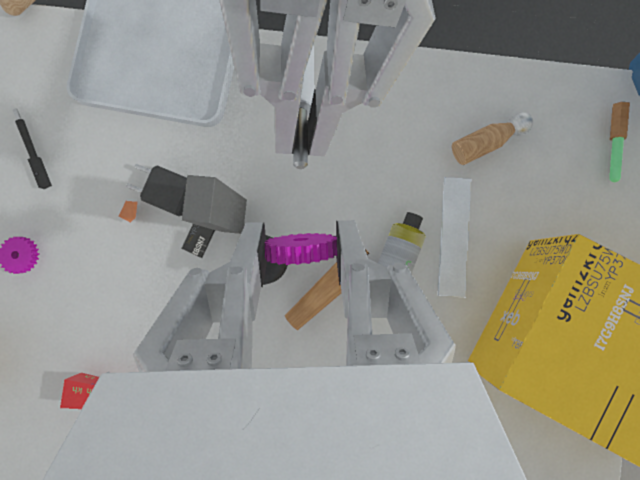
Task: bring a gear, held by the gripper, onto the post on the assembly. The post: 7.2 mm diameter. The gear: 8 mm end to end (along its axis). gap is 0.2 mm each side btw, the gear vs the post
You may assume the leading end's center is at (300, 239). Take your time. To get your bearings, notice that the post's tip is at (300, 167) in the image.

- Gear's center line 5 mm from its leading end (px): (301, 249)
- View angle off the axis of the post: 64.3°
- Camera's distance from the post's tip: 19.0 cm
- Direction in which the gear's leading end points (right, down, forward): [-0.06, -0.98, -0.19]
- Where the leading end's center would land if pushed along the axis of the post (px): (300, 169)
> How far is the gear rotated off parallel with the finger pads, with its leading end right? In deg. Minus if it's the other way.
-2.2
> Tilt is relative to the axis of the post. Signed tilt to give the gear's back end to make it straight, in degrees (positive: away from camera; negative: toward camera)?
-25.6°
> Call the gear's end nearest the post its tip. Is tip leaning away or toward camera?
toward
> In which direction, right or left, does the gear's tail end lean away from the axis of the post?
Right
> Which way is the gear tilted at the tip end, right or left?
Left
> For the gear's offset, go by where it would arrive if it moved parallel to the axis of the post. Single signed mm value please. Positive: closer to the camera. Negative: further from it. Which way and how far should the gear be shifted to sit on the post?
2.0
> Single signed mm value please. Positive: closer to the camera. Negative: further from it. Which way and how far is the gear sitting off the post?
-2.0
